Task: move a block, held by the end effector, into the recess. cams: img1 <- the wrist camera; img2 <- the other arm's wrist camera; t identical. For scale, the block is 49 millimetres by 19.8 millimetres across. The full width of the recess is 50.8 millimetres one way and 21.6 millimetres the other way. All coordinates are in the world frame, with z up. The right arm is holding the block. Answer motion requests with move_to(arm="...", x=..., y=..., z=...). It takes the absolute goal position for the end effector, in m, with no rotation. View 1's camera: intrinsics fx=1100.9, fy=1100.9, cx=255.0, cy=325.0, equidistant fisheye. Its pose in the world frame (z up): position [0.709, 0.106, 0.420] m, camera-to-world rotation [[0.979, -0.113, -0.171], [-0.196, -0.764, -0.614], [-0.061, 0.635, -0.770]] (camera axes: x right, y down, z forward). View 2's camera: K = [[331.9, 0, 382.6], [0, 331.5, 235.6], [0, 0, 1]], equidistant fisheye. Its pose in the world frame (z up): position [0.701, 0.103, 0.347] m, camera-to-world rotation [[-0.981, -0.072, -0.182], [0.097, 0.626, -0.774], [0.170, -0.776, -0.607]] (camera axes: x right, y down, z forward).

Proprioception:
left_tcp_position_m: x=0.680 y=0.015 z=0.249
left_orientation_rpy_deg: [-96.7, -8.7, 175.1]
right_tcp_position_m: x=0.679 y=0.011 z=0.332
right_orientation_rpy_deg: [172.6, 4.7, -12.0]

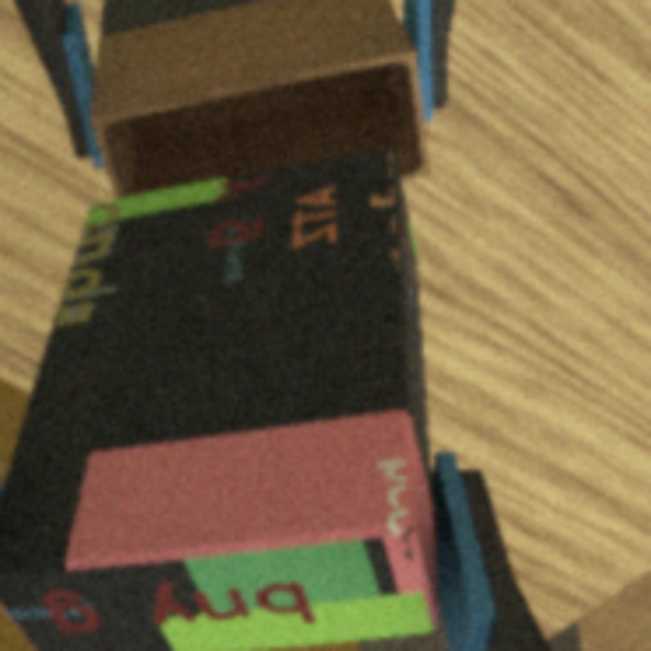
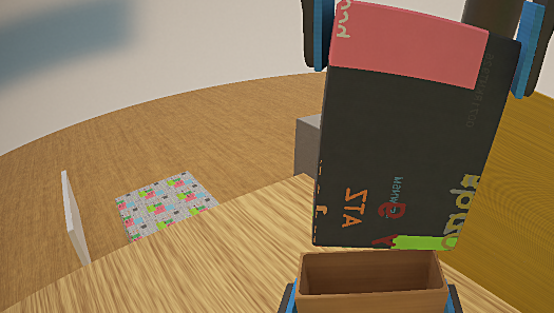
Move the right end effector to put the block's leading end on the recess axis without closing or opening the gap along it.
move_to(arm="right", x=0.683, y=0.017, z=0.331)
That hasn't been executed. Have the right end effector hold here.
move_to(arm="right", x=0.679, y=0.011, z=0.332)
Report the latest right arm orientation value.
[172.6, 4.7, -12.0]
